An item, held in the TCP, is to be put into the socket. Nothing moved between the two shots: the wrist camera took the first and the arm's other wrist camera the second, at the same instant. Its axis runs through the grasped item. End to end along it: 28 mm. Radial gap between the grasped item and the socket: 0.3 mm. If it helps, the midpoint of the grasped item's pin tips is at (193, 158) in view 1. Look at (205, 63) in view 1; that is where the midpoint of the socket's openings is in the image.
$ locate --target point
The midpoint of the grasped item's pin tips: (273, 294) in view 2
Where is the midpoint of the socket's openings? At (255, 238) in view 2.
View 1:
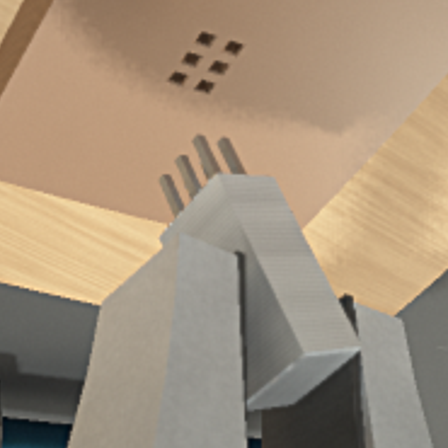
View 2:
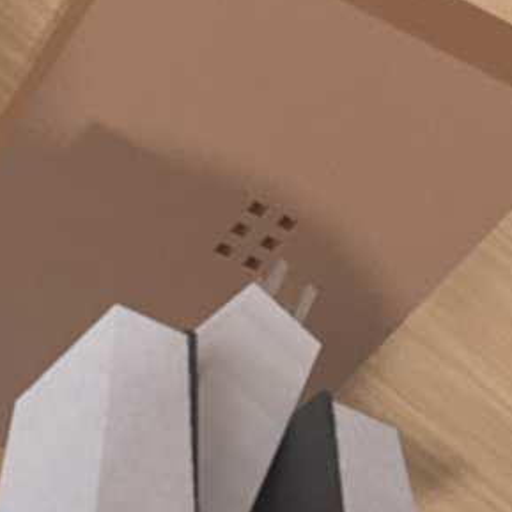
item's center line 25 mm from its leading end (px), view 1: (285, 354)
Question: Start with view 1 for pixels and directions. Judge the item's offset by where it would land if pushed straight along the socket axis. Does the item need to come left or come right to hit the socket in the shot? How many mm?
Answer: Right, 2.2 mm
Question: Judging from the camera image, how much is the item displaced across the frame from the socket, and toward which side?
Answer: 2.2 mm toward the left
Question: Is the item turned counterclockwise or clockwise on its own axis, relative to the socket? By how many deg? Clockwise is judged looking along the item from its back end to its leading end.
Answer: clockwise, 7°
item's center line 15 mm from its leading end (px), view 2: (216, 409)
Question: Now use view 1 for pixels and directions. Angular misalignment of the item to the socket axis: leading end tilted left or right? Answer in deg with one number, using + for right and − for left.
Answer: -17
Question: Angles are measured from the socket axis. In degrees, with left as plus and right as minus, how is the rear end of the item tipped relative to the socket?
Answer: -17°
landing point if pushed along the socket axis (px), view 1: (187, 87)
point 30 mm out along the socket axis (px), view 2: (240, 505)
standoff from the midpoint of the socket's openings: 10.7 mm
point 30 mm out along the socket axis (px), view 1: (226, 287)
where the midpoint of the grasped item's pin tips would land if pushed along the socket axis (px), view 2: (277, 212)
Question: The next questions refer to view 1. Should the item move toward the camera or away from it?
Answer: toward
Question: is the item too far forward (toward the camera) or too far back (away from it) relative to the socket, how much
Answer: too far back, 3.8 mm
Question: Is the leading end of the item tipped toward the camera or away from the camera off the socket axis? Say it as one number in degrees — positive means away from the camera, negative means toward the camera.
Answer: -7
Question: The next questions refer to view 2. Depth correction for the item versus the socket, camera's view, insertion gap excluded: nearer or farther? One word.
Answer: farther
